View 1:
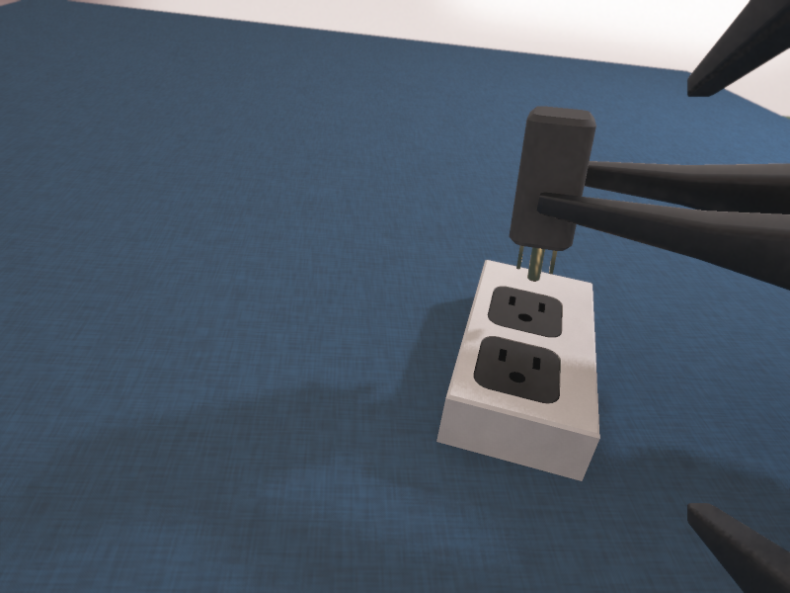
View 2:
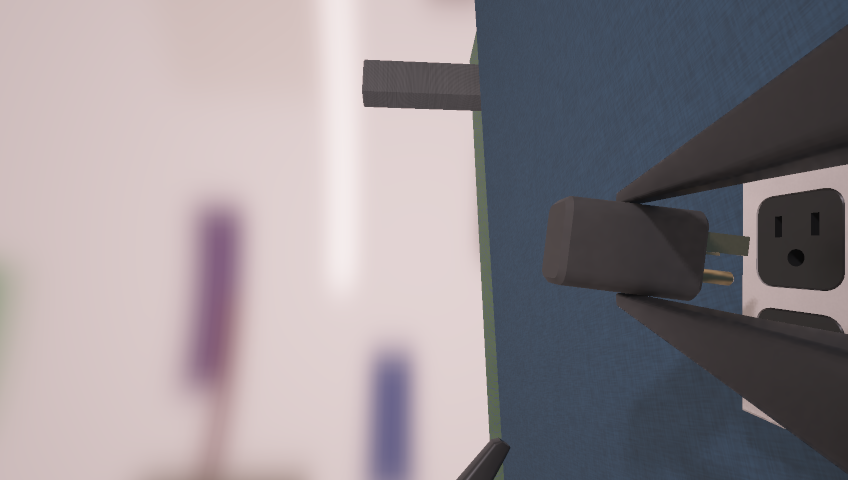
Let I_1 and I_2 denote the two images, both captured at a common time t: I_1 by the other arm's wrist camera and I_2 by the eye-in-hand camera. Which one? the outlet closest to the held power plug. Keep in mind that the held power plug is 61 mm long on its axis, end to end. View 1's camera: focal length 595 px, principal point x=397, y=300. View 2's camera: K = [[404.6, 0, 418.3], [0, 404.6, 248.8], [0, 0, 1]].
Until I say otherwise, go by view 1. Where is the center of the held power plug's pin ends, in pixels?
x=534, y=273

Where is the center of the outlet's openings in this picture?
x=526, y=310

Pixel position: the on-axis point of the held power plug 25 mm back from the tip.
x=545, y=212

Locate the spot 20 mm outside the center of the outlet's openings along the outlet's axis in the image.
x=537, y=269

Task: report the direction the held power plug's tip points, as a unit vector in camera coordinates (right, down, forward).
[-0.06, 0.90, 0.43]

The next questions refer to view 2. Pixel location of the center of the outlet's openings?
x=795, y=240

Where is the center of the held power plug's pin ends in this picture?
x=731, y=261

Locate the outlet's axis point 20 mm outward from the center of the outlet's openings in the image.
x=739, y=239

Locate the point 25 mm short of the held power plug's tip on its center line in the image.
x=657, y=252

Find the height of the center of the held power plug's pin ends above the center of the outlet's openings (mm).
22

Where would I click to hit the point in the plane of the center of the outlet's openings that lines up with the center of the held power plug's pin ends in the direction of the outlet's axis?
x=791, y=262

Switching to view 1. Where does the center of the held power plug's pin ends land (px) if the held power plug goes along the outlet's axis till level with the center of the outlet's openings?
x=521, y=319

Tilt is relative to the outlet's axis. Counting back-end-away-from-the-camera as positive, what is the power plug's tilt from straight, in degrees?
6 degrees

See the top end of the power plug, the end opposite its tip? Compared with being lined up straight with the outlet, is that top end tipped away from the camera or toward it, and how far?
Away from the camera, 6 degrees.

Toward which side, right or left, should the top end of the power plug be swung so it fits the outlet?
right

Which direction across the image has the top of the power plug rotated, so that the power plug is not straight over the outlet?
Left

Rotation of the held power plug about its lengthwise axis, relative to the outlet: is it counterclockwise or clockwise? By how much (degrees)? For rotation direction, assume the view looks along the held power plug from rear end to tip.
1° clockwise

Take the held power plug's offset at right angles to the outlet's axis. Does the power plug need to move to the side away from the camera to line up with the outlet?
Yes

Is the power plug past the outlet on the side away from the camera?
No
